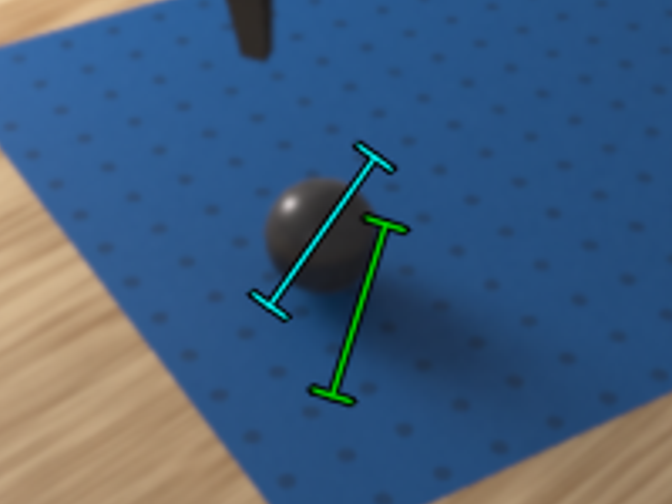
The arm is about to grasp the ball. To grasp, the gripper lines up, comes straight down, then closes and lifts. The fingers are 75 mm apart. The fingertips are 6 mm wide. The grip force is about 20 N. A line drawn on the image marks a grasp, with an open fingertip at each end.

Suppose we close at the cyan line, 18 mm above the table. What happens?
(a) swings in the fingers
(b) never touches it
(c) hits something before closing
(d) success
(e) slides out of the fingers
d
